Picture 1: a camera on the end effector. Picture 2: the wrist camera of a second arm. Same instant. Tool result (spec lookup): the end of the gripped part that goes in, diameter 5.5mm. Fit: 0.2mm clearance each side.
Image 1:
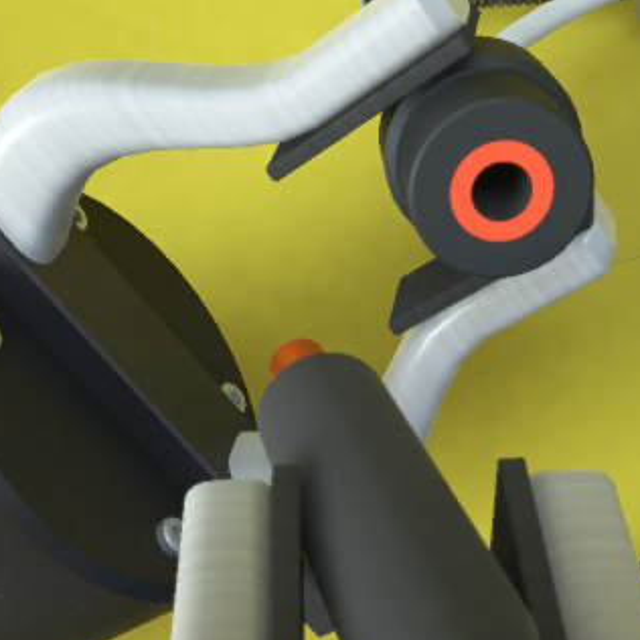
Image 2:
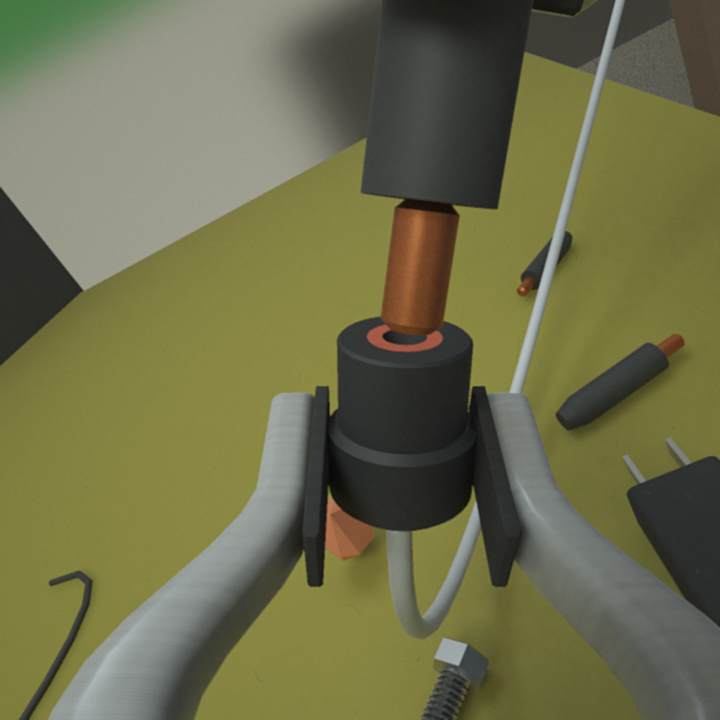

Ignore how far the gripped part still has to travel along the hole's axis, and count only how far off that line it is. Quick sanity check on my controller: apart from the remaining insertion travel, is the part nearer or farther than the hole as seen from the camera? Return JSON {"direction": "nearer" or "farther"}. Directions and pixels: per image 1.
{"direction": "farther"}
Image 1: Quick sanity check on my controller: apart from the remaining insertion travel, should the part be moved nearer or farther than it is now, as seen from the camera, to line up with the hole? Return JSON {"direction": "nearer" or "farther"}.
{"direction": "nearer"}
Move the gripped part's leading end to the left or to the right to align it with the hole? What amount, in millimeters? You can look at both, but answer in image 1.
21.9 mm right
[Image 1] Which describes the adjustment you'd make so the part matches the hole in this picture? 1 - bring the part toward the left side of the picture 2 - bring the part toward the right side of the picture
2
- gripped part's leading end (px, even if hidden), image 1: (297, 362)
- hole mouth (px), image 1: (501, 191)
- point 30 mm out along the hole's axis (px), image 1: (562, 311)
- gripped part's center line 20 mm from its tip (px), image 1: (348, 464)
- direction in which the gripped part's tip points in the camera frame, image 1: [-0.20, -0.44, 0.87]
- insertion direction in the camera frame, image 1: [0.00, -0.46, 0.89]
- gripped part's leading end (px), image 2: (410, 330)
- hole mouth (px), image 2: (404, 336)
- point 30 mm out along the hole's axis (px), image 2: (412, 82)
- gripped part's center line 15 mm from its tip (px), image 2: (435, 150)
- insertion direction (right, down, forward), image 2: [0.00, 0.91, 0.41]
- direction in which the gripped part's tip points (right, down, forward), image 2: [-0.12, 0.96, 0.25]
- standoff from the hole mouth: 10.0 mm
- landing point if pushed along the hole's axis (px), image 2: (406, 428)
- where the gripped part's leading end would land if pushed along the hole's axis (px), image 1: (297, 321)
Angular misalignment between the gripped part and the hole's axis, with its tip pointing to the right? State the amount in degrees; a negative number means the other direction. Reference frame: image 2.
-6
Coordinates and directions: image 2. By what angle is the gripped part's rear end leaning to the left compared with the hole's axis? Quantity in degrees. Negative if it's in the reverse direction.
-6
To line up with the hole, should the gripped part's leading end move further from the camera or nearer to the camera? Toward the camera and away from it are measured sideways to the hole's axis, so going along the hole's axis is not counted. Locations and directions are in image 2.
further
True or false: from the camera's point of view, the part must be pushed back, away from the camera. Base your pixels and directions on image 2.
True
